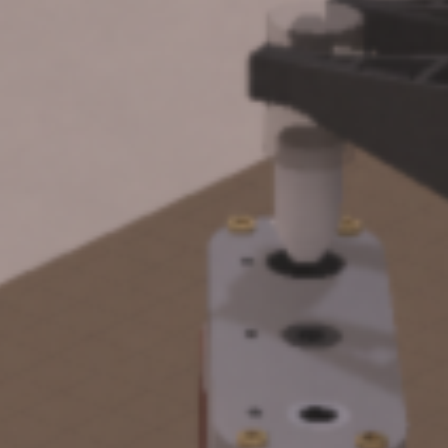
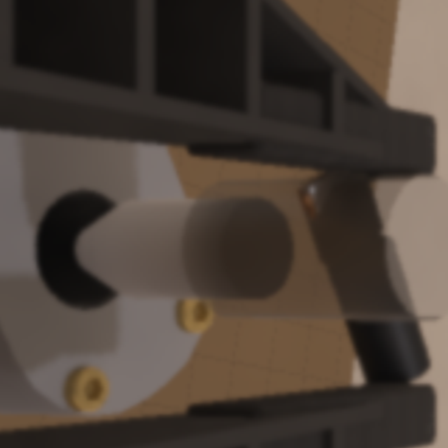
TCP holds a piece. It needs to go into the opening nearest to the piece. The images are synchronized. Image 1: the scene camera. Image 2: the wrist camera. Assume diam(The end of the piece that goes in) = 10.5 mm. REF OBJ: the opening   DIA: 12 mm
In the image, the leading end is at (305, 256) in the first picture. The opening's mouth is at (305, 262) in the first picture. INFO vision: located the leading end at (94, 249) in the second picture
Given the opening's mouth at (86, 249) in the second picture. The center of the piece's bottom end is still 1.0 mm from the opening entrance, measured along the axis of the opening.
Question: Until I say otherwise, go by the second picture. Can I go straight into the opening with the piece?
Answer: Yes. It's lined up and straight, so slide it straight in.
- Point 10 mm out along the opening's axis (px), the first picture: (307, 204)
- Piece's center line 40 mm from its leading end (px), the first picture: (314, 20)
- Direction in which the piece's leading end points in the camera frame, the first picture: [0.01, 0.92, 0.40]
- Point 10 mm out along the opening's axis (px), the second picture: (164, 249)
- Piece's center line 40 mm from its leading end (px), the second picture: (426, 247)
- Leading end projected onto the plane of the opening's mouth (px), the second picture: (86, 249)
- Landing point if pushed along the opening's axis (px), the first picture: (305, 262)

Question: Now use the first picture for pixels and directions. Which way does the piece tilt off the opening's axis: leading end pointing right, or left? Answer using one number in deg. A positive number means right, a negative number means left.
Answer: 0.0
